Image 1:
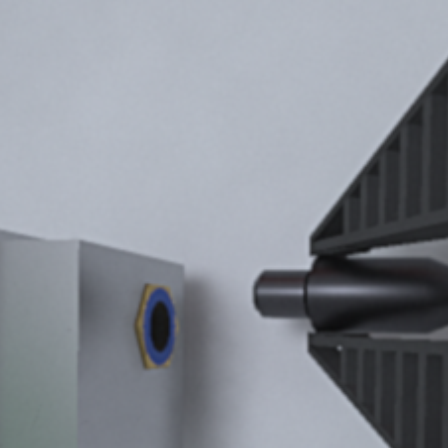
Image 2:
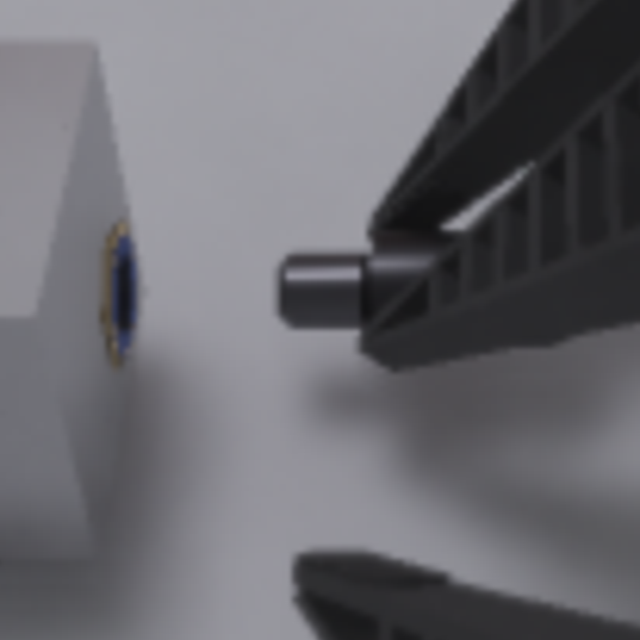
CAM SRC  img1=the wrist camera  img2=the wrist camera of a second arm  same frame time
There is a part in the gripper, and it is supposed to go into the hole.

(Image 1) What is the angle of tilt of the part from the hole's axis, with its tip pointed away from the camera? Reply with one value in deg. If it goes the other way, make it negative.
3.0

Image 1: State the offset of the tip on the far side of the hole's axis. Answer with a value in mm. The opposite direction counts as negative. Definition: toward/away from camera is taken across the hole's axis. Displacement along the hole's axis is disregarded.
7.9

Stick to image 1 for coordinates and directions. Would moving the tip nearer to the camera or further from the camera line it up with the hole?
nearer

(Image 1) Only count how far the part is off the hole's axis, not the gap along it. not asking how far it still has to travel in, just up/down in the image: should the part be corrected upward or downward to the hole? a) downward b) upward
a

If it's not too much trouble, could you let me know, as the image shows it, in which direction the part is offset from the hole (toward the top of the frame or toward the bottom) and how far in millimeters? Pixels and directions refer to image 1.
Toward the top of the frame, 7.4 mm
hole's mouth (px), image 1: (160, 326)
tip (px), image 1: (258, 294)
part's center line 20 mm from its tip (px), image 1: (343, 294)
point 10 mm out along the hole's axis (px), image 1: (202, 326)
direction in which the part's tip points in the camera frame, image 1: [-0.97, -0.02, 0.23]
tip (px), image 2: (279, 292)
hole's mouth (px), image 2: (124, 294)
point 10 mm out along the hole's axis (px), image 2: (196, 295)
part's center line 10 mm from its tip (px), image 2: (348, 290)
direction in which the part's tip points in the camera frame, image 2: [-0.99, 0.02, 0.12]
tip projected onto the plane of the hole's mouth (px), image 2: (139, 290)
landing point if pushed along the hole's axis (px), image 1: (174, 294)

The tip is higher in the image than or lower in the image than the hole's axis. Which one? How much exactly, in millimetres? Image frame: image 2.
0.6 mm higher
